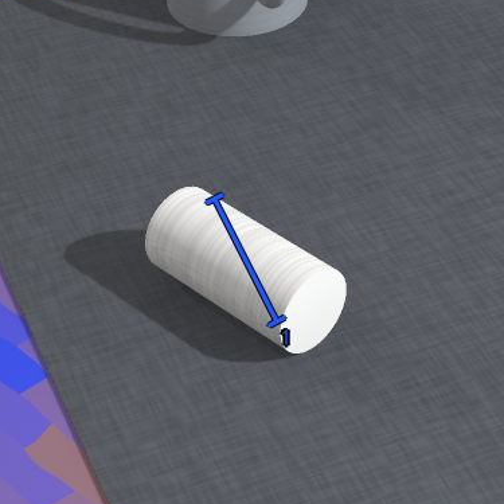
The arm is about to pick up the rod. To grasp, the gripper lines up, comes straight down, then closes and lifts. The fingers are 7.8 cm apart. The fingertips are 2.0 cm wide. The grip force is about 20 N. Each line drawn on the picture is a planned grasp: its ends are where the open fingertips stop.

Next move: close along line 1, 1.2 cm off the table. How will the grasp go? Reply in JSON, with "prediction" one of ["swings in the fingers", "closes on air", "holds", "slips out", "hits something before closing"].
{"prediction": "hits something before closing"}
